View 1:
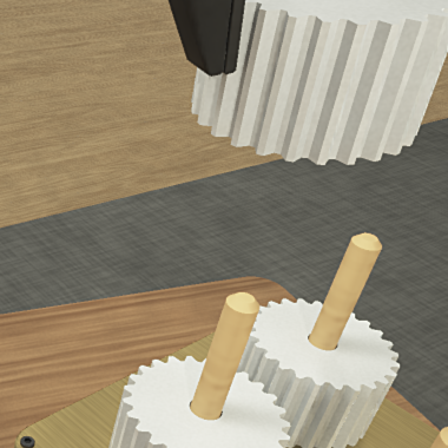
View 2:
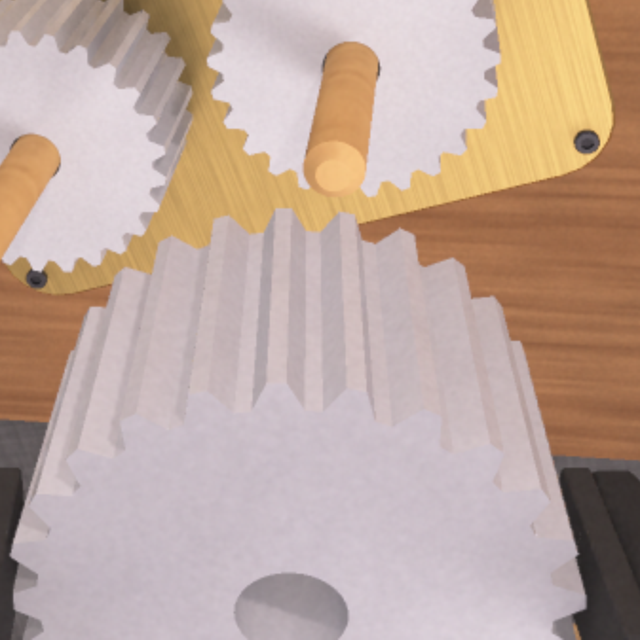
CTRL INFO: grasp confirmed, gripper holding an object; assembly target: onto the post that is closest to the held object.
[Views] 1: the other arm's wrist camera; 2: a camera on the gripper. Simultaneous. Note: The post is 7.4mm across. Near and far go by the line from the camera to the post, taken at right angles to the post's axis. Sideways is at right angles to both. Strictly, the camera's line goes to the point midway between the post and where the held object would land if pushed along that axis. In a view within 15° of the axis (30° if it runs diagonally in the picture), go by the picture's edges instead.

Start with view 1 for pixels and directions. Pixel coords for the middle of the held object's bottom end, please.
(300, 114)

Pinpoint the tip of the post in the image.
(245, 297)

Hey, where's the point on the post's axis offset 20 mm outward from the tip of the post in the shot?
(273, 217)

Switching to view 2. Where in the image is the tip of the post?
(333, 175)

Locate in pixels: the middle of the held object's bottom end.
(294, 410)

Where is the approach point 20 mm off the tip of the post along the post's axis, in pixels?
(318, 263)

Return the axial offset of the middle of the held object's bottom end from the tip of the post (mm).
40.9 mm

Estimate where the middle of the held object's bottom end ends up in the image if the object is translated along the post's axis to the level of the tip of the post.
(330, 196)

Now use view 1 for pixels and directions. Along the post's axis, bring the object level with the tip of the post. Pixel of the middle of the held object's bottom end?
(239, 290)

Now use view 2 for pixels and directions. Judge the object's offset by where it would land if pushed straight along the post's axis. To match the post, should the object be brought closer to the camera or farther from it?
Closer

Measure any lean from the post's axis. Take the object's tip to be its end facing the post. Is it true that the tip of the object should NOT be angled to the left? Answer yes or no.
yes

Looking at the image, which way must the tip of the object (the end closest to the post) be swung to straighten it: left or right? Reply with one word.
right
